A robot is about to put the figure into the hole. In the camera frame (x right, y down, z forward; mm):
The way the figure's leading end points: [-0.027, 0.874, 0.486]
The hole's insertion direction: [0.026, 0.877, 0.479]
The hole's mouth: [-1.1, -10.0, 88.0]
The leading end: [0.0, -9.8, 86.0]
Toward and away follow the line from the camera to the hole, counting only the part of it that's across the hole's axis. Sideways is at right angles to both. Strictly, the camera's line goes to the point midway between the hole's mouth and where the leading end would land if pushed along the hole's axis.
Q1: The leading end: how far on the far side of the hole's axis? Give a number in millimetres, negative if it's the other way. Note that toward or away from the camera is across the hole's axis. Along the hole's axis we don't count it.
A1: -2

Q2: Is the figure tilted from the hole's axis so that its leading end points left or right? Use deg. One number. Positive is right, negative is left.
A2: -3

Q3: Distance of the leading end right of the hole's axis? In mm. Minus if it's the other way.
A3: 1
